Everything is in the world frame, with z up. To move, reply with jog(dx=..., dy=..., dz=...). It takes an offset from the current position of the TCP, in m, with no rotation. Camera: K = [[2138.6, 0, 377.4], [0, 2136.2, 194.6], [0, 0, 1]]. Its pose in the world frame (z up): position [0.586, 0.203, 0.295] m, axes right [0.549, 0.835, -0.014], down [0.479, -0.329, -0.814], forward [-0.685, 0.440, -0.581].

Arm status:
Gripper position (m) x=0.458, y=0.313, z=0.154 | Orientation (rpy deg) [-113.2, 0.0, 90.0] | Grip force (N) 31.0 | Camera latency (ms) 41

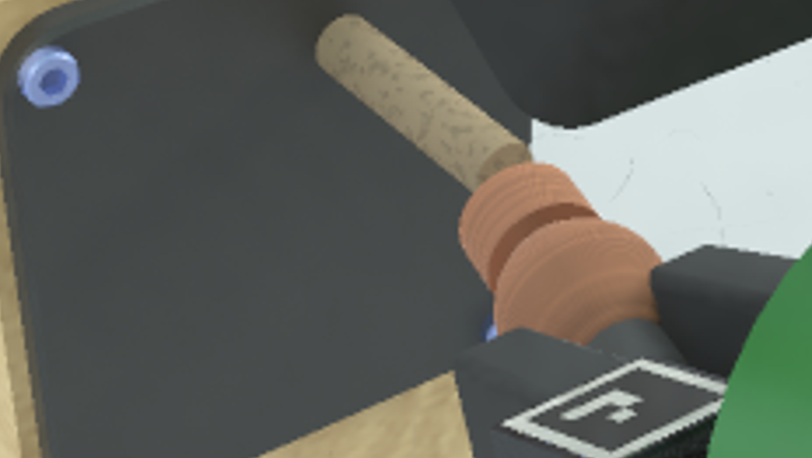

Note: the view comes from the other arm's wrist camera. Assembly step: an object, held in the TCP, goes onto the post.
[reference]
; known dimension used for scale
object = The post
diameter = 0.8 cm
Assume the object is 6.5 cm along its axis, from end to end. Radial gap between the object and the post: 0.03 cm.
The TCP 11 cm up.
jog(dx=0.000, dy=0.000, dz=0.110)
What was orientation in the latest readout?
[-113.2, 0.0, 90.0]
